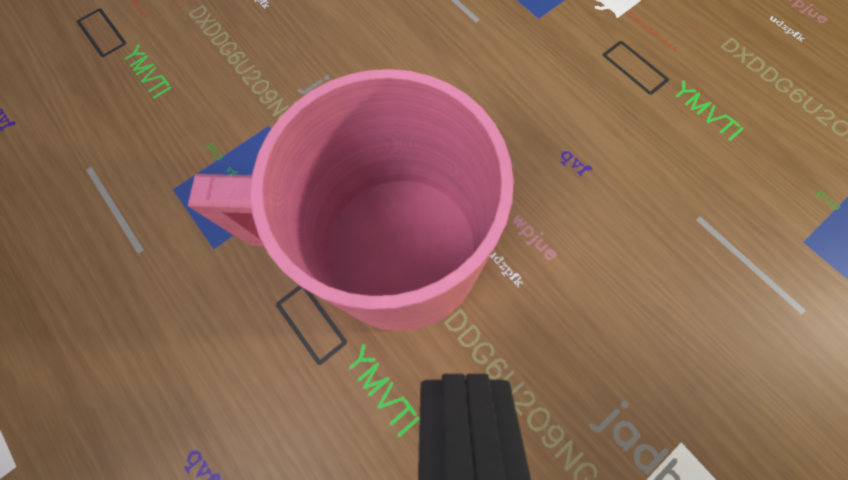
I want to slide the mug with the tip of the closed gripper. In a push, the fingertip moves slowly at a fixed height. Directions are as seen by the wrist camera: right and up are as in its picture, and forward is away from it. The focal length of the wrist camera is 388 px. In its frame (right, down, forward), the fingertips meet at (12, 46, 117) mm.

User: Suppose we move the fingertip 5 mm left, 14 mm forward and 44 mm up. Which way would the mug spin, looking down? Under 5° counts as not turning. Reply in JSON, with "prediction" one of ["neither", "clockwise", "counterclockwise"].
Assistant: {"prediction": "counterclockwise"}

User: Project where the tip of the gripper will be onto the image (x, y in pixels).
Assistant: (445, 246)

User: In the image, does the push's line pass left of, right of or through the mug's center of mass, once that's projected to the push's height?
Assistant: Right of it
